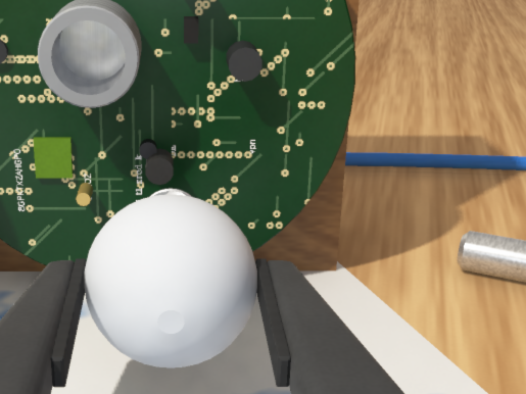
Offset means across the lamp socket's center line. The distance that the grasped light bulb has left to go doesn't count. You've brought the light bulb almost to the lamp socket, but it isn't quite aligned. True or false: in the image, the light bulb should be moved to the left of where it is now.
True
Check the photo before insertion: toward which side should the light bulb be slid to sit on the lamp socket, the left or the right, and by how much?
The left, 22 mm
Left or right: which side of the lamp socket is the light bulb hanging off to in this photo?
right
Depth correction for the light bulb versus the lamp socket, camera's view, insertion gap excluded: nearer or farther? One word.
nearer
